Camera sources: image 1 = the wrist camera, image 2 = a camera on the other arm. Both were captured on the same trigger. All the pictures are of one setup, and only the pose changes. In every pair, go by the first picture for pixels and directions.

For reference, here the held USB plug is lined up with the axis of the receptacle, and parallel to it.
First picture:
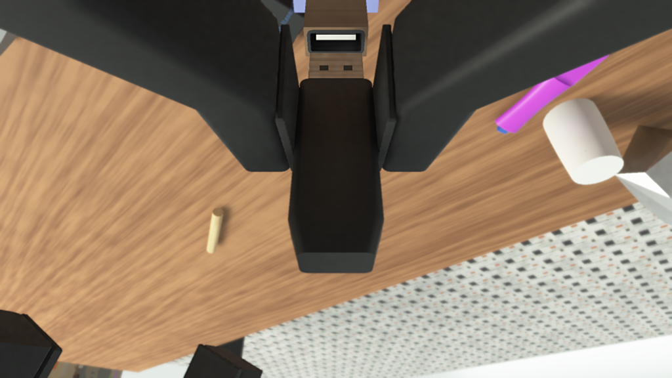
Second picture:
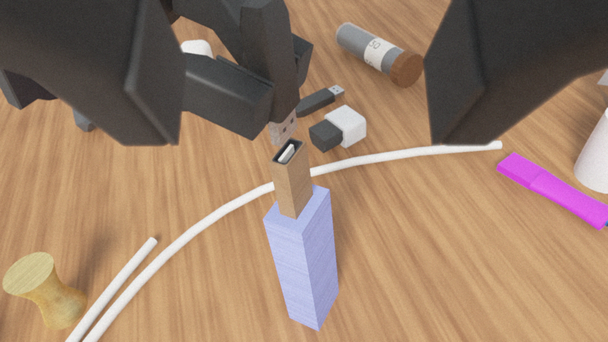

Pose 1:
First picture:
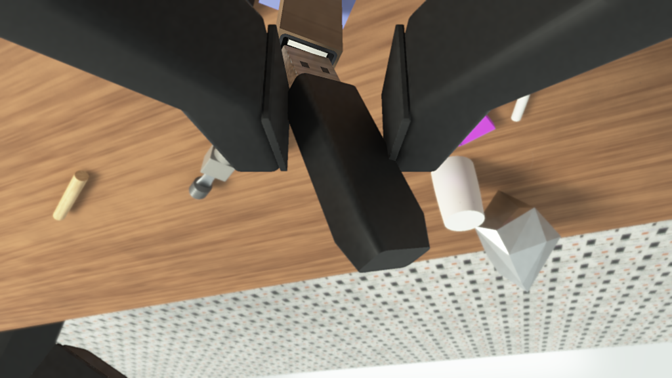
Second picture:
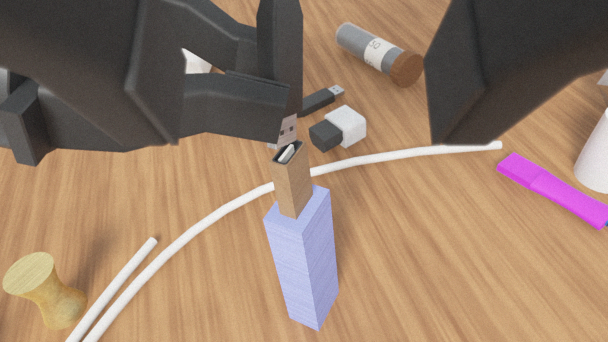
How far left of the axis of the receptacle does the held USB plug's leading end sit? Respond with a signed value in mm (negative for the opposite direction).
1
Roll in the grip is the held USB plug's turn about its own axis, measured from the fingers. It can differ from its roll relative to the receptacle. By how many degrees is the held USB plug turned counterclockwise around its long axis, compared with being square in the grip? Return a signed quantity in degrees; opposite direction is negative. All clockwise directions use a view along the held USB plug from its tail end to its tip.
-32
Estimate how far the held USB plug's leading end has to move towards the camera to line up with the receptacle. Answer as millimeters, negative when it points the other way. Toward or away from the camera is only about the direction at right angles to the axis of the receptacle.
-1
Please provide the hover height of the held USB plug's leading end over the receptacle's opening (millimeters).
4

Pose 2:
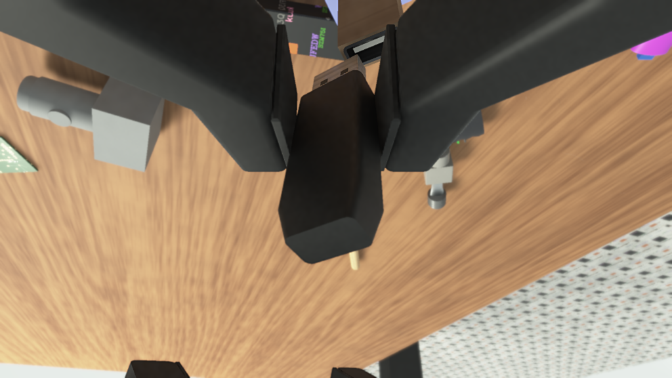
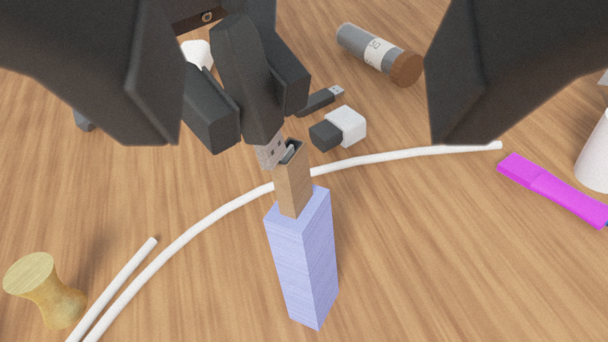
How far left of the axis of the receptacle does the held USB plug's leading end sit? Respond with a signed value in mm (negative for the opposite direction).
8
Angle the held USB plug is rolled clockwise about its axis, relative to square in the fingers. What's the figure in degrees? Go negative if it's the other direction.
-30
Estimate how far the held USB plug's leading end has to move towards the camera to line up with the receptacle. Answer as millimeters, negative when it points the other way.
4
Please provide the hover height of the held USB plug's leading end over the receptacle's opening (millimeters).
4
